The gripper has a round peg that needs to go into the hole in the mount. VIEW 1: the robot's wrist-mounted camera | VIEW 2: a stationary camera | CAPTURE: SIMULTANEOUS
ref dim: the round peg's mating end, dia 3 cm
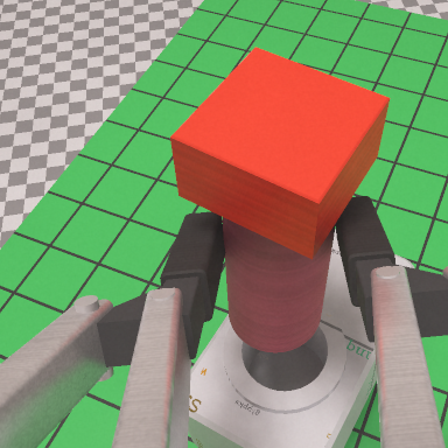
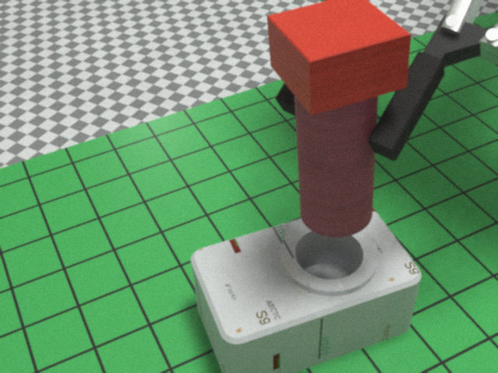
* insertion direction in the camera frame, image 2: [0.03, 0.73, 0.68]
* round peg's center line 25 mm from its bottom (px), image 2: x=336, y=165
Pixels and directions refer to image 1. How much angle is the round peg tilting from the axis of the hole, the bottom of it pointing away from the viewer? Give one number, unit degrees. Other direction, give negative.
0
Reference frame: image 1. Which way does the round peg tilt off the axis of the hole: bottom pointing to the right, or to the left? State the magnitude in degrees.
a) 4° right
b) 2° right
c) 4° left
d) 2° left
c
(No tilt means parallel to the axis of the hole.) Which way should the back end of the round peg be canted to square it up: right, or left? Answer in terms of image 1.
It should be canted left.
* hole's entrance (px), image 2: x=329, y=252
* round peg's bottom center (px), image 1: x=274, y=309
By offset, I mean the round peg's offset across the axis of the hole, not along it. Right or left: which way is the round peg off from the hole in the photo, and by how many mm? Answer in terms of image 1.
Left, 2 mm
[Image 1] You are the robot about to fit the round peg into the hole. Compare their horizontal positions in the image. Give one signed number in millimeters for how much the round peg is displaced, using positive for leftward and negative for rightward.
+2 mm
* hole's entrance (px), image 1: x=284, y=349
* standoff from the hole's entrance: 28 mm
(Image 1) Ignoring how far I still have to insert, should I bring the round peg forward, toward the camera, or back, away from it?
I should bring it forward.
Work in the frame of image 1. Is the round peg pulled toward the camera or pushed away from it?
pushed
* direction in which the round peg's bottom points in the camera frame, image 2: [0.09, 0.75, 0.65]
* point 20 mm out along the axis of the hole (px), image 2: x=331, y=221
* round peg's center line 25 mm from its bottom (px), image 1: x=276, y=267
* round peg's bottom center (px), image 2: x=336, y=212
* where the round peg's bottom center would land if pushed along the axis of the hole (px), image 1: x=278, y=347
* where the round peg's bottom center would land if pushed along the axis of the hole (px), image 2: x=332, y=256
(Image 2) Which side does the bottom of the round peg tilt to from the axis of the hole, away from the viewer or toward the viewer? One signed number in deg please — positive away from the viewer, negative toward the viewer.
-1
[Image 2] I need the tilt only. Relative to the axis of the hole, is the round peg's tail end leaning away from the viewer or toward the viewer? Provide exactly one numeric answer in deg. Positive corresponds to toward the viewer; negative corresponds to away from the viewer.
-1
